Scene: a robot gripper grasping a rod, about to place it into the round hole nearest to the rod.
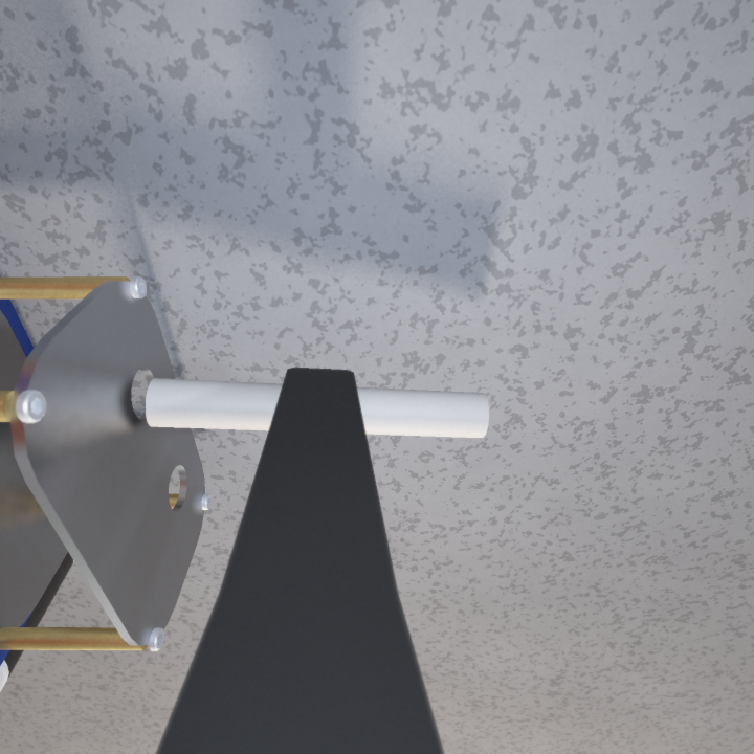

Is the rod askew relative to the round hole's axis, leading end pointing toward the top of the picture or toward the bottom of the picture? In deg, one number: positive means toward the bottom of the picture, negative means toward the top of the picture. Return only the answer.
-3
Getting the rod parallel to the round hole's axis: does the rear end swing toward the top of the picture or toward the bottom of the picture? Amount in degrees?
up, 3°
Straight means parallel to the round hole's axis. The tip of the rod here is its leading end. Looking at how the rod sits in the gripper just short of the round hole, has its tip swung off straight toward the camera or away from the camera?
Its tip has swung 7° toward the camera.
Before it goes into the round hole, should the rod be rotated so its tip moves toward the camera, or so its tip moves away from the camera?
It should be rotated so its tip moves away from the camera.
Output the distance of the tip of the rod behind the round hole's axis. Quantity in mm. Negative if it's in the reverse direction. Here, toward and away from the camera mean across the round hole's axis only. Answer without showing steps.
0
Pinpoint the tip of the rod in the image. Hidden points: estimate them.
[153, 402]
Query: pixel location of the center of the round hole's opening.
[144, 393]
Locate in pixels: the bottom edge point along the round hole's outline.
[144, 420]
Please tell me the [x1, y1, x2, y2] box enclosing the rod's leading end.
[145, 378, 161, 426]
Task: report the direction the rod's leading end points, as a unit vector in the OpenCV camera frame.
[-0.99, -0.05, -0.11]
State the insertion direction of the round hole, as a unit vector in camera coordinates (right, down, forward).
[-1.00, 0.00, 0.01]
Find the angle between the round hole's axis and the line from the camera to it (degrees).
64°
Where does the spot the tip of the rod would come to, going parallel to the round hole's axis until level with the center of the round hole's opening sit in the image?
[144, 402]
